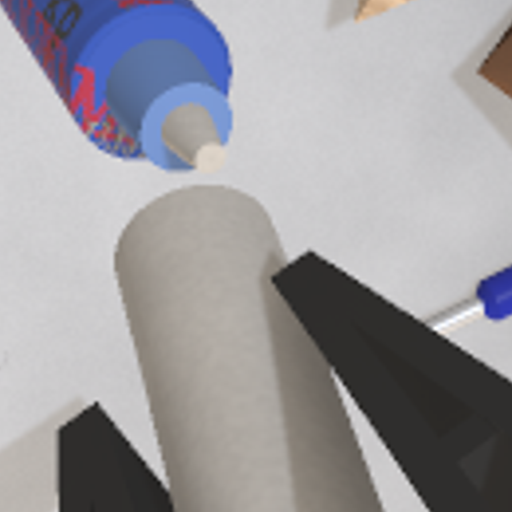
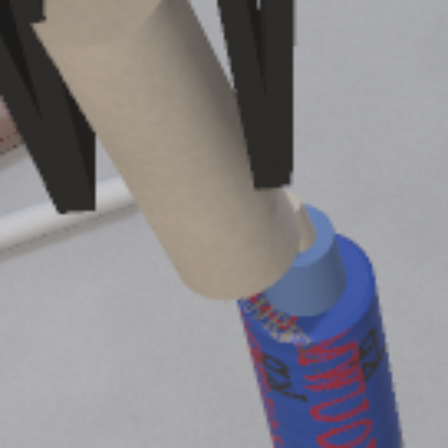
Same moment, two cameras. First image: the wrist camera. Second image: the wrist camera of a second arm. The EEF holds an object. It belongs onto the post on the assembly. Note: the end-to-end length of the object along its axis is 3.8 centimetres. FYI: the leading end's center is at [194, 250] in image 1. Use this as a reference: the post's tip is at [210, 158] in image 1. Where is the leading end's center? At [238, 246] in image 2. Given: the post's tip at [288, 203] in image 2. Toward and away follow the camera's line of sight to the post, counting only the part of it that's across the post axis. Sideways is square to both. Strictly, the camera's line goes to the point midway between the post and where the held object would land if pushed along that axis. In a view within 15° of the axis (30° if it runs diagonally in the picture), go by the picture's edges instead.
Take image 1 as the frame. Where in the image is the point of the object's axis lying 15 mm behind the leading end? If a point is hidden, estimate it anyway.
[238, 385]

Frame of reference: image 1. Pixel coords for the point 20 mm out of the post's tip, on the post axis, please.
[319, 304]

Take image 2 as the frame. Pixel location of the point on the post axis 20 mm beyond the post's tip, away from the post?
[259, 64]

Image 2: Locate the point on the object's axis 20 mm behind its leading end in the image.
[168, 117]

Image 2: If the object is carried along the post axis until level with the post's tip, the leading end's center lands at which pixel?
[240, 253]

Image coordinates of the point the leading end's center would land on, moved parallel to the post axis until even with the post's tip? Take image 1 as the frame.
[189, 243]

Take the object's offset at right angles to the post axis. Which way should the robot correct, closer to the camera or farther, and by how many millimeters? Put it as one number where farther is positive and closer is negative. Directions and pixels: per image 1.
-5.2 mm

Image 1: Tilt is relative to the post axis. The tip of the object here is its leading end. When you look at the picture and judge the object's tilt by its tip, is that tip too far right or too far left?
The tip is too far right.
